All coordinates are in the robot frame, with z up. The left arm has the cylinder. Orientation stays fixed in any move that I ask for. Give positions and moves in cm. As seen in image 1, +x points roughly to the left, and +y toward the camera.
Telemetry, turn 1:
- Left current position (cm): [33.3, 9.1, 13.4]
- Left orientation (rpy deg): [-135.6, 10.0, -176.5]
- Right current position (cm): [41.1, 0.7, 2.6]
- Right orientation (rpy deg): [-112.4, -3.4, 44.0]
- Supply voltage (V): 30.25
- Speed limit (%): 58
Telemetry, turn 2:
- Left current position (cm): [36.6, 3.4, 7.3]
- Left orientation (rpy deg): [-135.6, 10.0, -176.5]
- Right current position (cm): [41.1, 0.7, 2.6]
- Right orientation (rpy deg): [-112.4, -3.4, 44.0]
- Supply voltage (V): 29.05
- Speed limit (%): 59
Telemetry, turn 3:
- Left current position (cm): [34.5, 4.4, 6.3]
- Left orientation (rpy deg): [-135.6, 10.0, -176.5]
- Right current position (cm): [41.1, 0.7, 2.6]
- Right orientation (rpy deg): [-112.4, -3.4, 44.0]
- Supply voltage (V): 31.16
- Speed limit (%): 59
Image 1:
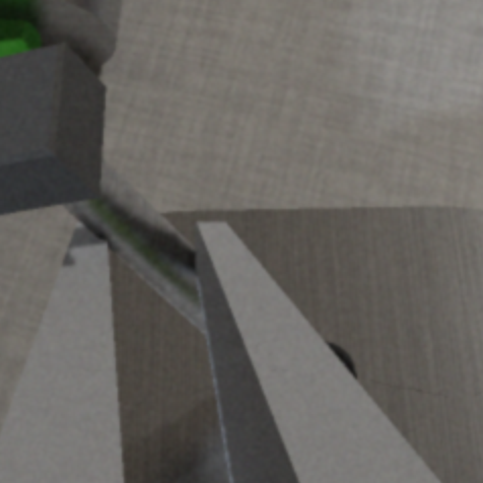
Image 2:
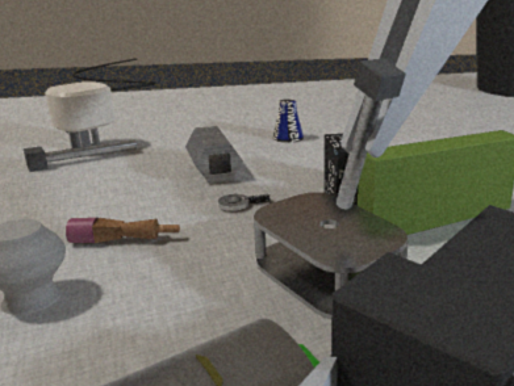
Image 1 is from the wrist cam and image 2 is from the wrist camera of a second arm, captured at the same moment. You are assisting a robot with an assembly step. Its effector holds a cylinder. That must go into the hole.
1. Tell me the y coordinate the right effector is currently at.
0.7
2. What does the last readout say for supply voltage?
31.16 V
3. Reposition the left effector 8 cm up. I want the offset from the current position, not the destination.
[0.0, 0.0, 8.0]
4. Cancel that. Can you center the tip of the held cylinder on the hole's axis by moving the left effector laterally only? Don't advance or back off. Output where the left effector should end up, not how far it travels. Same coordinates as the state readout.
[33.6, 4.4, 6.3]
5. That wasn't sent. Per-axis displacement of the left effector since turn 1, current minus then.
[1.2, -4.7, -7.1]
